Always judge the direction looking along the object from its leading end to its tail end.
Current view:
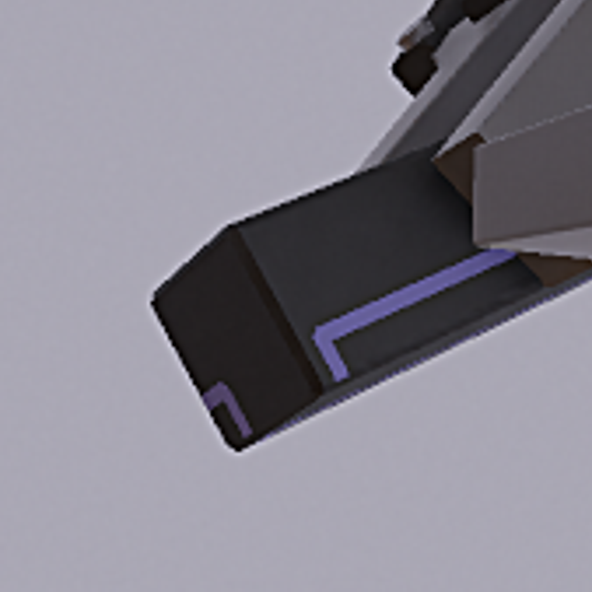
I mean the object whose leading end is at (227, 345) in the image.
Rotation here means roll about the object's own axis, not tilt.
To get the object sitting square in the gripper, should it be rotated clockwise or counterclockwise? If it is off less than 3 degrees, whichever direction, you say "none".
clockwise
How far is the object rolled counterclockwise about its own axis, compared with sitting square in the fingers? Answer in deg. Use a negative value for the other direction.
5
